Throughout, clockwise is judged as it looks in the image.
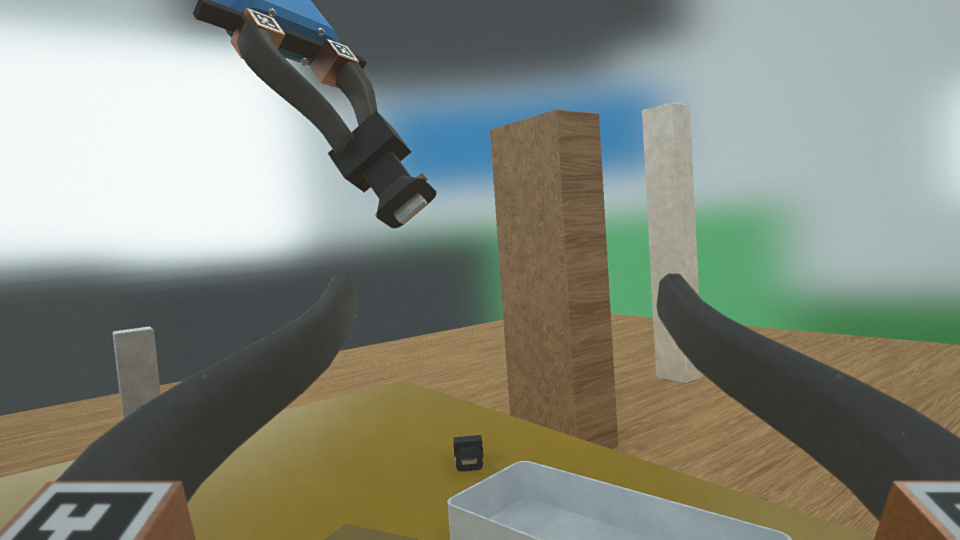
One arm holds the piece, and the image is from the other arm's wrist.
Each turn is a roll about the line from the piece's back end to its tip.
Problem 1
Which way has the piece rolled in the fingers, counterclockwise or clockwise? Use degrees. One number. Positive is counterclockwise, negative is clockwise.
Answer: -22
